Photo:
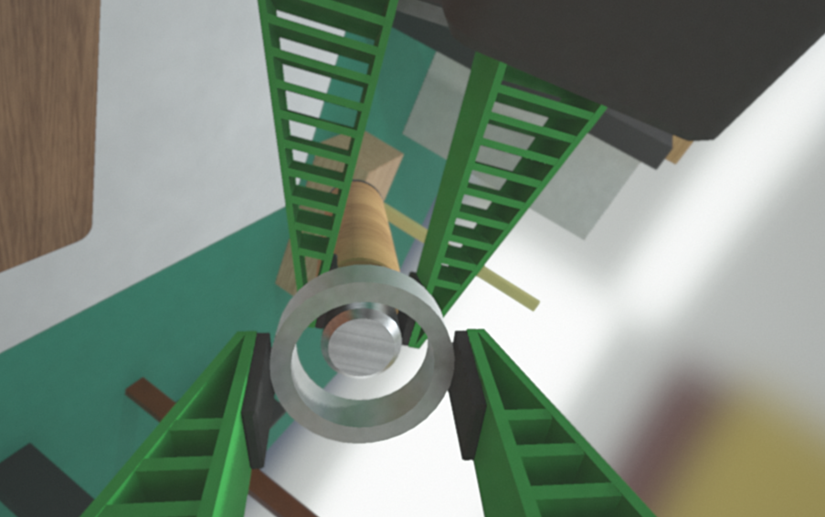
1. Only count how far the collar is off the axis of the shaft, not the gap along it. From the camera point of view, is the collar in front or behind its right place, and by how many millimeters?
In front, 19.8 mm
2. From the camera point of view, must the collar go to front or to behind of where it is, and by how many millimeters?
To behind, 19.8 mm
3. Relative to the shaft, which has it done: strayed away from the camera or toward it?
toward
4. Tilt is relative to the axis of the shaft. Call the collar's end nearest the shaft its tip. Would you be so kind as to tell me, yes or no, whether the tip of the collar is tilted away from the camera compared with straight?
Yes
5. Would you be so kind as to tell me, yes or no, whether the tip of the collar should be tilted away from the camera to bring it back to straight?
No
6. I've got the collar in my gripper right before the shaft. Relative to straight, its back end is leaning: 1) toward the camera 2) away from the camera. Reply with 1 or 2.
1
